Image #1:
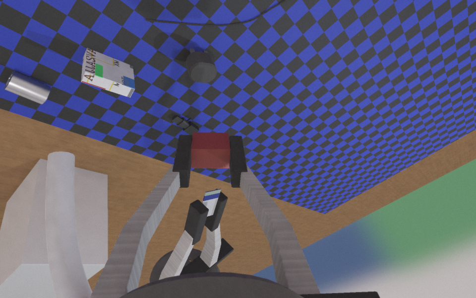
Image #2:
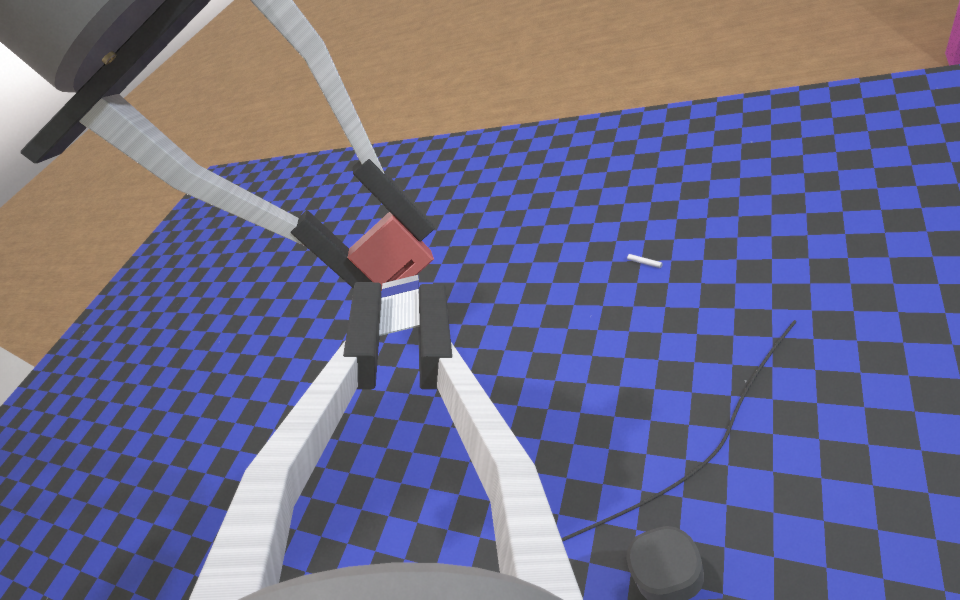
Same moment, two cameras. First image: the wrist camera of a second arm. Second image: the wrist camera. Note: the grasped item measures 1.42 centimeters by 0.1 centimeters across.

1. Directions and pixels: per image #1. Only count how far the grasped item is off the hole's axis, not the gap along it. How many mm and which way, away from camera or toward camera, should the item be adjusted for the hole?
6 mm away from the camera.
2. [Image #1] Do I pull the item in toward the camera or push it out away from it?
Push it out away from the camera, 6 mm.
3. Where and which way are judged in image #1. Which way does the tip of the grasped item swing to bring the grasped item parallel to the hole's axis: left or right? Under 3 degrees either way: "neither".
Left
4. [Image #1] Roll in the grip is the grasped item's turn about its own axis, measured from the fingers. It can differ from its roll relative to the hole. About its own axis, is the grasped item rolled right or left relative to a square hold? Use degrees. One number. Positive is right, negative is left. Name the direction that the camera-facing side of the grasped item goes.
-18
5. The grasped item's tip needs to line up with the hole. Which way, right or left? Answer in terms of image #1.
Left
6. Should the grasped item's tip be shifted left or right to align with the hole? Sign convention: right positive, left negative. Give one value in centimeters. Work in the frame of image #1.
-0.4
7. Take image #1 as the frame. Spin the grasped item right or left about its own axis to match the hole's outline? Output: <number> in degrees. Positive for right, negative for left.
-26
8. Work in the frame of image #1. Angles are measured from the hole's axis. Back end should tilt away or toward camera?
toward
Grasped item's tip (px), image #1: (213, 190)
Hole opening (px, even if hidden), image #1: (208, 154)
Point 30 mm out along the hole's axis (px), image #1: (208, 185)
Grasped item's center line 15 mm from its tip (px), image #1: (209, 203)
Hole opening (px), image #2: (400, 273)
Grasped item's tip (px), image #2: (400, 280)
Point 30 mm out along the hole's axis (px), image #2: (403, 296)
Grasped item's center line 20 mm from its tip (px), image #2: (399, 309)
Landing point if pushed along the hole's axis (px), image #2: (398, 257)
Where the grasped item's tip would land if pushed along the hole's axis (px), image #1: (213, 158)
